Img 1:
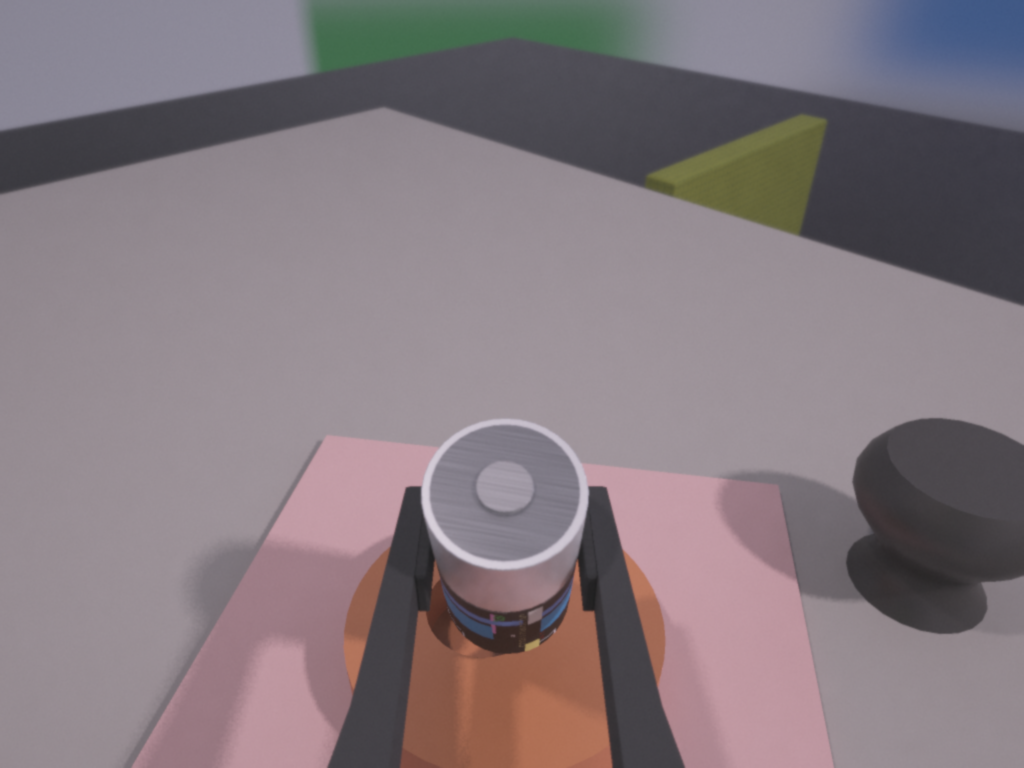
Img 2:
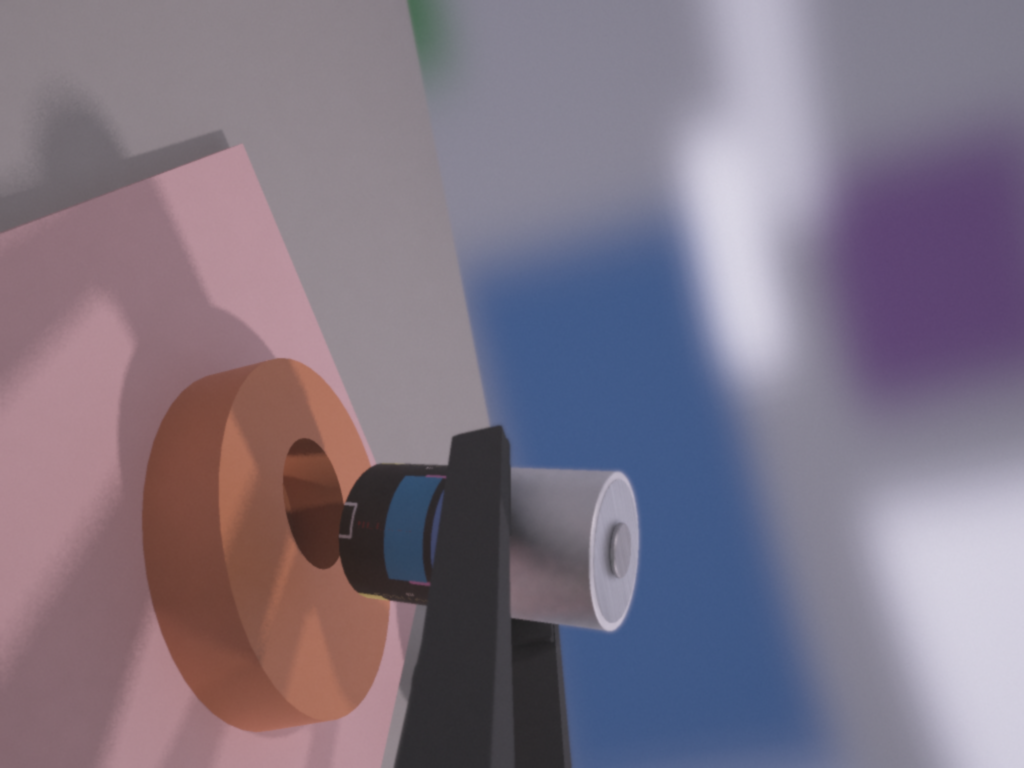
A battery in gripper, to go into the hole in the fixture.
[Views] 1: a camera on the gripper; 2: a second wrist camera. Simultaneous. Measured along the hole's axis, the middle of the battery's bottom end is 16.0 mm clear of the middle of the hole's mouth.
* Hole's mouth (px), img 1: (484,606)
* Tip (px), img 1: (507,590)
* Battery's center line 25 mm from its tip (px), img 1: (506,556)
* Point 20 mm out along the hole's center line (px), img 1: (483,558)
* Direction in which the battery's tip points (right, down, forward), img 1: [0.01, 0.56, 0.83]
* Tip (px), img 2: (380,529)
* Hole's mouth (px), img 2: (316,502)
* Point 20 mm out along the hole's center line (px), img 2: (389,486)
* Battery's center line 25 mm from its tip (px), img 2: (468,537)
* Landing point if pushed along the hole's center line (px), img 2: (321,541)
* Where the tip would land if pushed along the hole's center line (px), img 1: (507,628)
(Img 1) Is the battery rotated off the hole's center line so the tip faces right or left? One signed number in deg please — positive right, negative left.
1
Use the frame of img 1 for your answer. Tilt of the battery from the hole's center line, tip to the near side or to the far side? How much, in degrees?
21° to the far side
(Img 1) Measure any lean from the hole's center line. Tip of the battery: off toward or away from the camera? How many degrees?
Away, 21°
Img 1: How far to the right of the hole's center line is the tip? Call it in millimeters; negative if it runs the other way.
6
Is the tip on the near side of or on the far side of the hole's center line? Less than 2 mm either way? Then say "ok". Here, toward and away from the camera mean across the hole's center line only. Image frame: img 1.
Near side
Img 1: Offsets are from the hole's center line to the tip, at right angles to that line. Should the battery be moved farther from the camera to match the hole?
Yes
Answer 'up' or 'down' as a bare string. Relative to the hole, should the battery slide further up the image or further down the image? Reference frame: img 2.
up
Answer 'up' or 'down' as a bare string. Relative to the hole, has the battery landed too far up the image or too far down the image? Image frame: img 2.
down
